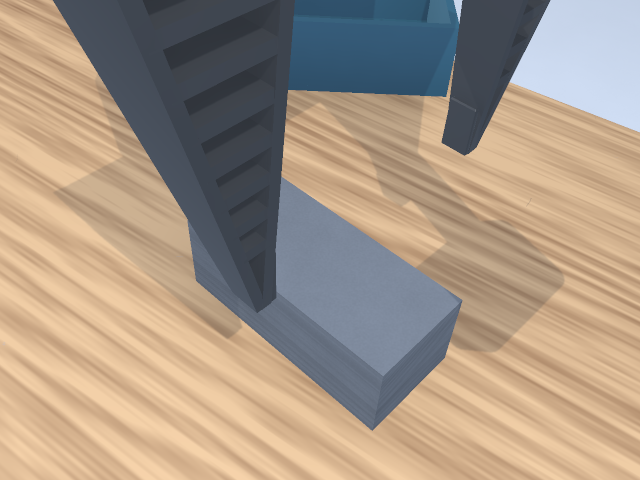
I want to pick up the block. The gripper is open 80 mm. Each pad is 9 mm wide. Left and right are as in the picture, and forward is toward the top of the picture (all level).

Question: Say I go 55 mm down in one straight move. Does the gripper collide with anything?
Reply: No.
